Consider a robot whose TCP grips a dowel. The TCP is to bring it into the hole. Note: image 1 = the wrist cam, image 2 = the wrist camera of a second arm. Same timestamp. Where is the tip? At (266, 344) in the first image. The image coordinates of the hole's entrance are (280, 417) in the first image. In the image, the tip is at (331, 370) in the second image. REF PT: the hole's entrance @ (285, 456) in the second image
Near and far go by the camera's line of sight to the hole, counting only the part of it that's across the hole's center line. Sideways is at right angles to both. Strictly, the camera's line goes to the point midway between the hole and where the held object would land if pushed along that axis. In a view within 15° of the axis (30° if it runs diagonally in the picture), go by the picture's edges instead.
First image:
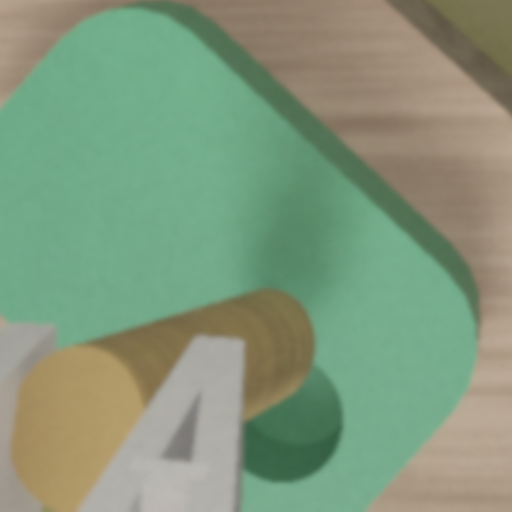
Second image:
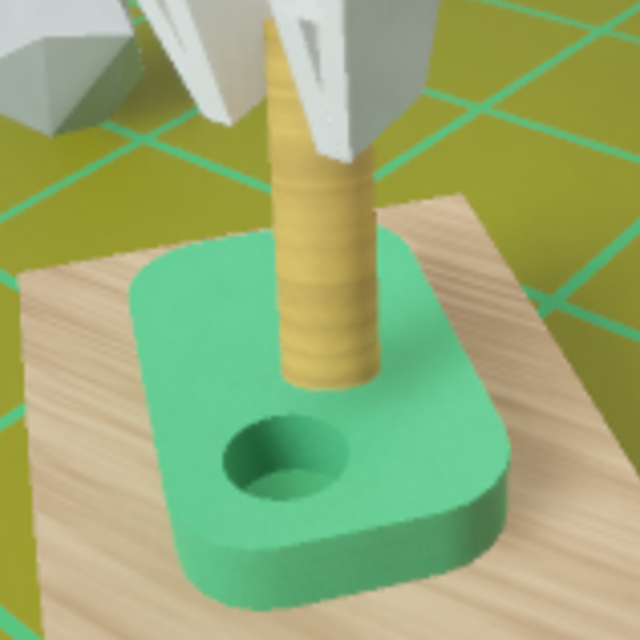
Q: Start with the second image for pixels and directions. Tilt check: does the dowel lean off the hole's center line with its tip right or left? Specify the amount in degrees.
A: 2° left

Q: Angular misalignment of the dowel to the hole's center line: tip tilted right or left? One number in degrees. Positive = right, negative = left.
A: -2

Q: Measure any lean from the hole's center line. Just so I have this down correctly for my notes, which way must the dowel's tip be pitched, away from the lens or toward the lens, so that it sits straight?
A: Away

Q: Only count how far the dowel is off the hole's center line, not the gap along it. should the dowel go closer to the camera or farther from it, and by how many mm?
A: closer to the camera, 9 mm

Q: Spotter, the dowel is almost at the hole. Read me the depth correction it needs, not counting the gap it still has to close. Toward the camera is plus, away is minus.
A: +9 mm

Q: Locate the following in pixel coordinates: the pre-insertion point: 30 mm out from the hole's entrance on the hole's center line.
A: (262, 254)

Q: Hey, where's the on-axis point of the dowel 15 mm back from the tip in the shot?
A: (326, 258)

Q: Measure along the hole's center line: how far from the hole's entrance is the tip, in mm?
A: 6 mm

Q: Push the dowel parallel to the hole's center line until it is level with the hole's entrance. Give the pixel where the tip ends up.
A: (334, 404)

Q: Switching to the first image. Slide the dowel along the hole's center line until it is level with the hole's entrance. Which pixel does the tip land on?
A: (276, 325)
